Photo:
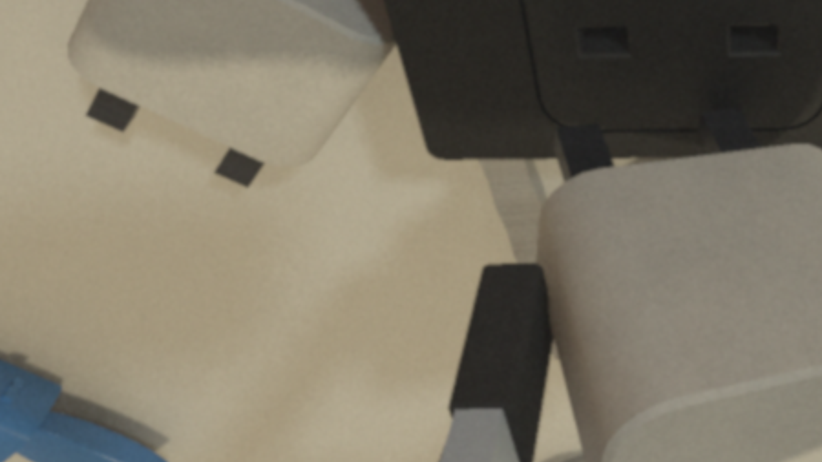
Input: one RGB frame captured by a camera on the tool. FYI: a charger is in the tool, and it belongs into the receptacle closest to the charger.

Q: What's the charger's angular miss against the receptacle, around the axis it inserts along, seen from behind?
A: 10 degrees clockwise

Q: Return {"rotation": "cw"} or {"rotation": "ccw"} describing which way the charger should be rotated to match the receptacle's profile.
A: {"rotation": "ccw"}

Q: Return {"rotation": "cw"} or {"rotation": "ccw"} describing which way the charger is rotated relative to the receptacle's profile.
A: {"rotation": "cw"}

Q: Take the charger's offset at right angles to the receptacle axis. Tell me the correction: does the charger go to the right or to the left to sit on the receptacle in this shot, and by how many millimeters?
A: To the right, 3.4 millimeters

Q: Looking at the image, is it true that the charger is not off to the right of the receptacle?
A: Yes

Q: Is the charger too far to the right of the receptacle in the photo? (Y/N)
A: N

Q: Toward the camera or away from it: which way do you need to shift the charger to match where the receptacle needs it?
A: Toward

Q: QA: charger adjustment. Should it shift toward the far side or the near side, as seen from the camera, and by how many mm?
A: Near side, 12.5 mm

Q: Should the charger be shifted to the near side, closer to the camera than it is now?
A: Yes

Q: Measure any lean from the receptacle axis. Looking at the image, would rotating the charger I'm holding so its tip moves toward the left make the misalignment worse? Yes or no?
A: Yes

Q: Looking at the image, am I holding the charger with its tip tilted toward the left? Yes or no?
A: Yes

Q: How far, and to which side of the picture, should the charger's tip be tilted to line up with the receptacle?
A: 20° to the right

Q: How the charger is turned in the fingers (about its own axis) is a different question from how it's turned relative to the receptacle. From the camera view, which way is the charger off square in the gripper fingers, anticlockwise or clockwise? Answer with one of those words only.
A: clockwise

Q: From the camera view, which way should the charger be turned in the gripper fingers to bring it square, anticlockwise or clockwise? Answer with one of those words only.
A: anticlockwise
